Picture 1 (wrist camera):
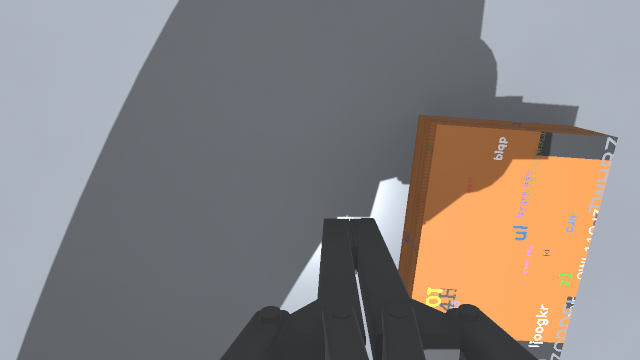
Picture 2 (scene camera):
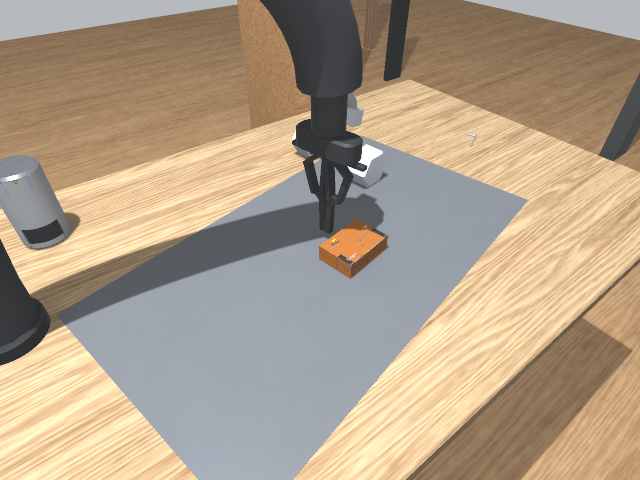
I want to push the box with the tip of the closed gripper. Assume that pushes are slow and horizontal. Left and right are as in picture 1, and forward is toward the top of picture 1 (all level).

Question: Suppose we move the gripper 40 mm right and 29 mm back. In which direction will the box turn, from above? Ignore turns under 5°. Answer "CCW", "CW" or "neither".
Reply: CCW
